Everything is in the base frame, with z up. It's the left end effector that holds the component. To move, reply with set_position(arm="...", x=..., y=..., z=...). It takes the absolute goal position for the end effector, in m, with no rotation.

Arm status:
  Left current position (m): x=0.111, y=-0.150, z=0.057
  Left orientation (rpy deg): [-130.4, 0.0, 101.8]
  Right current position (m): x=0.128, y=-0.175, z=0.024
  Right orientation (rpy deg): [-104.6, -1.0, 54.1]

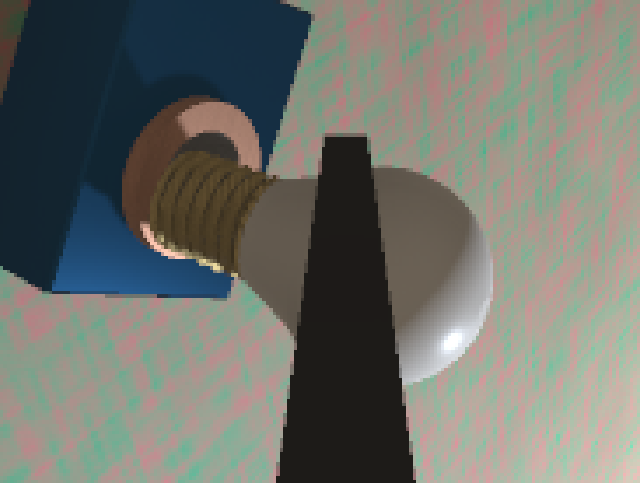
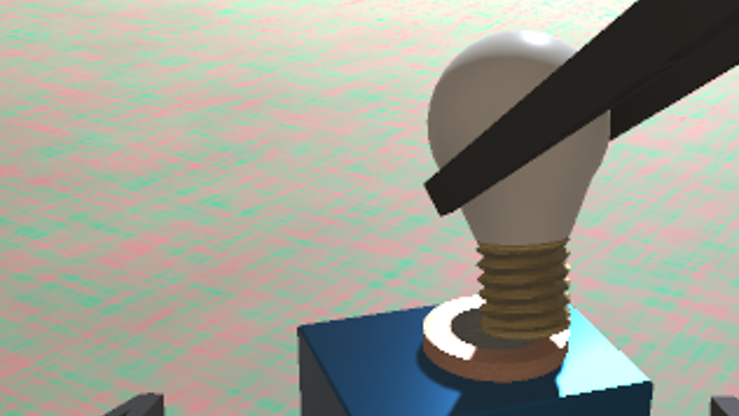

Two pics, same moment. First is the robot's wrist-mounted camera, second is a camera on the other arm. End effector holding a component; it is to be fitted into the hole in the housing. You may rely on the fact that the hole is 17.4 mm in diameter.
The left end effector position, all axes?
x=0.111, y=-0.150, z=0.057
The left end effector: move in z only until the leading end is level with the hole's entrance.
set_position(arm="left", x=0.111, y=-0.150, z=0.054)
